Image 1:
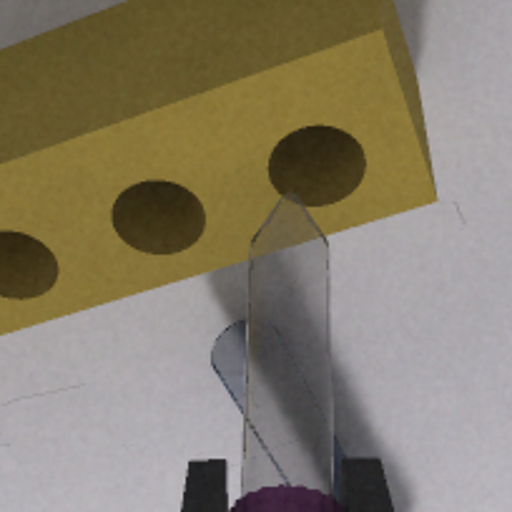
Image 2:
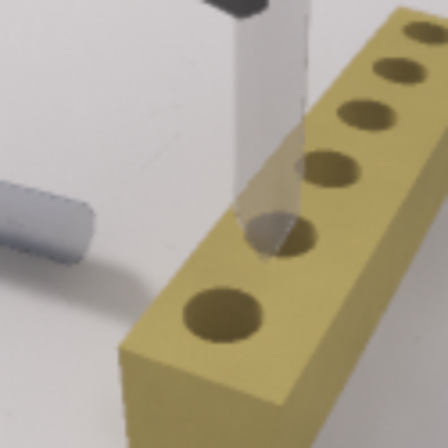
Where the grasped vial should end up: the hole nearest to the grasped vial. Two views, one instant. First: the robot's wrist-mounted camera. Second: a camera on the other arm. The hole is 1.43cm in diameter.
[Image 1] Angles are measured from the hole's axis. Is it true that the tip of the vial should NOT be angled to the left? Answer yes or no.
no
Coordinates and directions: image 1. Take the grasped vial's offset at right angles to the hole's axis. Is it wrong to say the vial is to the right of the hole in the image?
Yes
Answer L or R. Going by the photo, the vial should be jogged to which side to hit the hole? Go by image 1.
R
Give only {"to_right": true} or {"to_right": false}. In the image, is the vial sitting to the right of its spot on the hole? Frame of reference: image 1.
{"to_right": false}
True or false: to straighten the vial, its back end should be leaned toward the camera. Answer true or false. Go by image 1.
true
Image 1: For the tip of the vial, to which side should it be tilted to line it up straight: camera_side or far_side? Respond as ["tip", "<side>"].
["tip", "far_side"]
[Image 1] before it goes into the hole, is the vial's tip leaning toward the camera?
yes
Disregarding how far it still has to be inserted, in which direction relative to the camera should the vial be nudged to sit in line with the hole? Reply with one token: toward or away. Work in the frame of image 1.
away
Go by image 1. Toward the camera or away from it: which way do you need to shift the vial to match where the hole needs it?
Away
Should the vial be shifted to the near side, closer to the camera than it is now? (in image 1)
No
